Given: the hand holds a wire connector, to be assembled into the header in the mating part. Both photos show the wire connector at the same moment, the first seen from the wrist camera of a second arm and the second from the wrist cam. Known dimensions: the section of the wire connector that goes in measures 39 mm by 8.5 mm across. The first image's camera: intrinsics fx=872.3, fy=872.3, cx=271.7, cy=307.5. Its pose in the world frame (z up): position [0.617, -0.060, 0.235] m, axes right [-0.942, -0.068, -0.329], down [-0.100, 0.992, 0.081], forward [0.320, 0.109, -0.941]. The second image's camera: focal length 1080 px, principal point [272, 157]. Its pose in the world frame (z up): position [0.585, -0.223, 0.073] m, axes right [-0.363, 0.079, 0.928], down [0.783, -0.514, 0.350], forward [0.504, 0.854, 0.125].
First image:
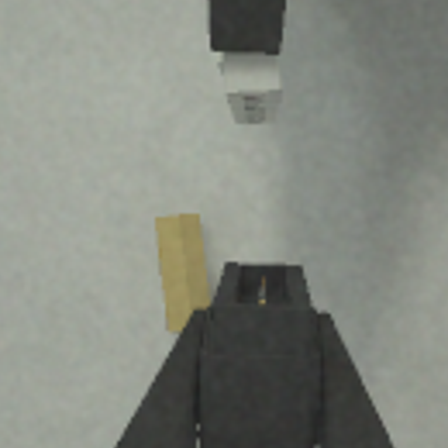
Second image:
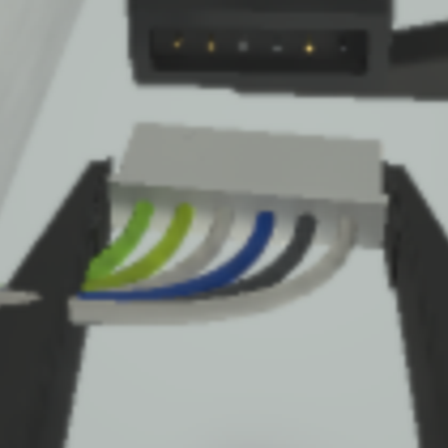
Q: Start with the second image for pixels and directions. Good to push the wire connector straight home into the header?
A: Not yet. Tilt the wire connector's tail end 6.1° right and 5.3° toward the camera, pivoting on its leading end. Move the wire connector 2.4 mm toward the camera. Then guide it straight in.
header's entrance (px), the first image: [263, 282]
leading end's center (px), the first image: [255, 110]
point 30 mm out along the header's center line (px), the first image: [269, 110]
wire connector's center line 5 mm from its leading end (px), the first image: [253, 80]
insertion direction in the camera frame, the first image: [-0.04, 0.98, 0.20]
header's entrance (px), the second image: [260, 51]
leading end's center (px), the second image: [257, 151]
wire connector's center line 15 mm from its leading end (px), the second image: [246, 213]
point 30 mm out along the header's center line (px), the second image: [260, 138]
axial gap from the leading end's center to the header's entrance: 30.0 mm
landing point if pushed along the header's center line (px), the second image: [258, 62]
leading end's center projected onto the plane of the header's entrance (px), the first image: [249, 282]
